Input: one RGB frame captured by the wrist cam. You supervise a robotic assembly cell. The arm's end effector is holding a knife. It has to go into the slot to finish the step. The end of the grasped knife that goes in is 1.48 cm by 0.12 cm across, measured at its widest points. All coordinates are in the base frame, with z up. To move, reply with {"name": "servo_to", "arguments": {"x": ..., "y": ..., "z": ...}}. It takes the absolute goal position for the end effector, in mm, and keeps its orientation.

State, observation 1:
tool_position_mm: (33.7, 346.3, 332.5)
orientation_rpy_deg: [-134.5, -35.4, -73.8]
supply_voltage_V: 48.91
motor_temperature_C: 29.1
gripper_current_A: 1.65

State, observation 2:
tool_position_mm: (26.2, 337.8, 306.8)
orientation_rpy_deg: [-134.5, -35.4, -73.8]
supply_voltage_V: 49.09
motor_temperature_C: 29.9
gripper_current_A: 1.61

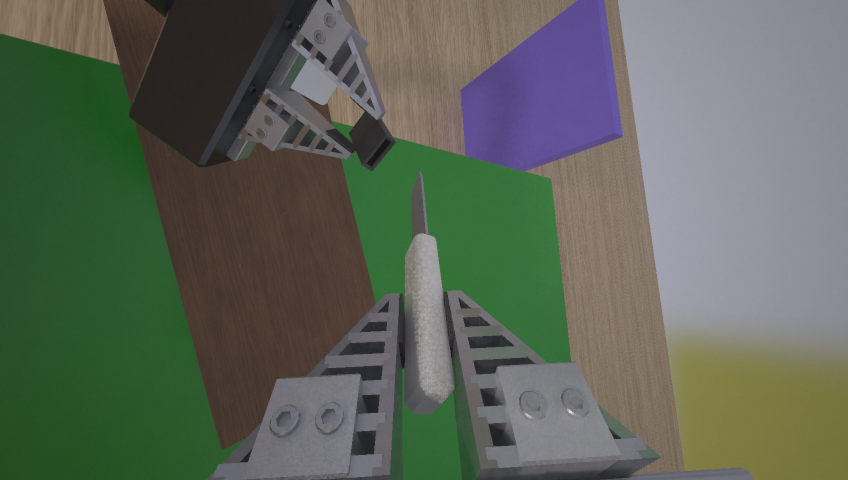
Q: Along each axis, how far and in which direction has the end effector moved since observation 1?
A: (-7.5, -8.5, -25.7)
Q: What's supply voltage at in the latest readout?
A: 49.09 V
